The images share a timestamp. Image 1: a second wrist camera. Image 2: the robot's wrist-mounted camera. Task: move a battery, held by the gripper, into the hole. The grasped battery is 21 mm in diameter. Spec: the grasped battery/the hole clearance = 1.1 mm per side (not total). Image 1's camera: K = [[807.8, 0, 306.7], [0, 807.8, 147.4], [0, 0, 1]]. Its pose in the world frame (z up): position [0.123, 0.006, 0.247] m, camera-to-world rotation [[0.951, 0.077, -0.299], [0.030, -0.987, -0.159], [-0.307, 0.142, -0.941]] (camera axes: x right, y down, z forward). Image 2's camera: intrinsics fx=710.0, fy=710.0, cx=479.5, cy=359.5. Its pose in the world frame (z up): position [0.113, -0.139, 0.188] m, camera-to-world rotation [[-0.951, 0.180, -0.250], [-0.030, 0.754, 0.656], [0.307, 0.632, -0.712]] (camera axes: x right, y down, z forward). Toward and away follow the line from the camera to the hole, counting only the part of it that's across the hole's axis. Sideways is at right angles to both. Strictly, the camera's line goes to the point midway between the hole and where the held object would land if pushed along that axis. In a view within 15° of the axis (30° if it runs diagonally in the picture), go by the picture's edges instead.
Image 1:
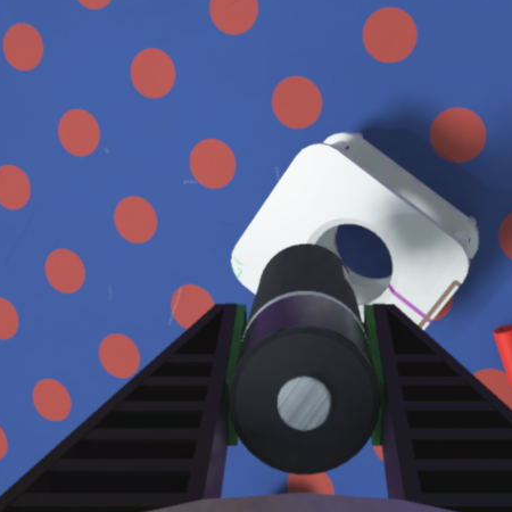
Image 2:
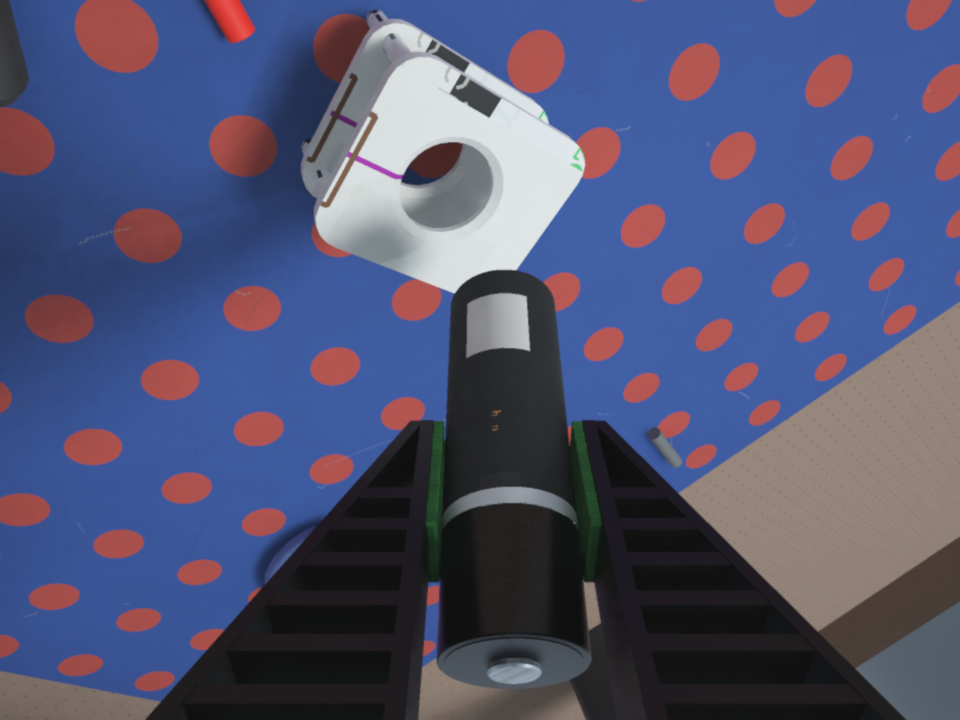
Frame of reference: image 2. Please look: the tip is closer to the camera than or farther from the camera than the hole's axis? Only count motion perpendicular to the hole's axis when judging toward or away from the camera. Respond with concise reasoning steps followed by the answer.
Image 2: tip at (502, 307), hole at (449, 192)
Image 1: tip at (305, 289), hole at (349, 266)
Let g be the gap along the axis, d the offset away from image 2's camera, and s the offset to the right in image 2
s ≈ -2.6 mm
In image 2 it looks 24.8 mm out along the axis: 0.53 g + 0.85 d + 0.01 s = 24.8
In image 1 it looks 10.4 mm out along the axis: 0.38 g - 0.39 d + 0.84 s = 10.4
Solving: g = 38.5 mm, d = 5.2 mm
Answer: farther
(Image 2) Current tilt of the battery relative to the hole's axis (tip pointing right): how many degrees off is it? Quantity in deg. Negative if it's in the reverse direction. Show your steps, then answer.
Tip at (502, 307)
50 mm back along its center line: (509, 531)
If it were straight, that would be at (611, 499)
The difference has a component of 104.8 px left
At about 6.53 px/mm, that's 104.8 / 6.53 = 16.0 mm
Its back end leans asin(16.0 / 50) = 19° that way, so its tip points right
Answer: 19
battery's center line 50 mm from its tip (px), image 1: (304, 357)
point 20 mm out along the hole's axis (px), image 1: (328, 289)
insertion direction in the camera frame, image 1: [0.31, -0.14, 0.94]
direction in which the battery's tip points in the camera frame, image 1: [0.00, -0.04, 1.00]
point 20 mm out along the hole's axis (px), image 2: (475, 235)
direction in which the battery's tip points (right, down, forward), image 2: [0.00, -0.74, 0.67]
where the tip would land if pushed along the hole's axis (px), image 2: (449, 214)
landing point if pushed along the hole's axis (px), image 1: (349, 245)
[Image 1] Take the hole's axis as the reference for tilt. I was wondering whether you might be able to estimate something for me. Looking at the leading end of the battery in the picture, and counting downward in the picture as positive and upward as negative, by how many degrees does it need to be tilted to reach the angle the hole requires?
-6°
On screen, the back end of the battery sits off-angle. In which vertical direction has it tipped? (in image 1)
Up
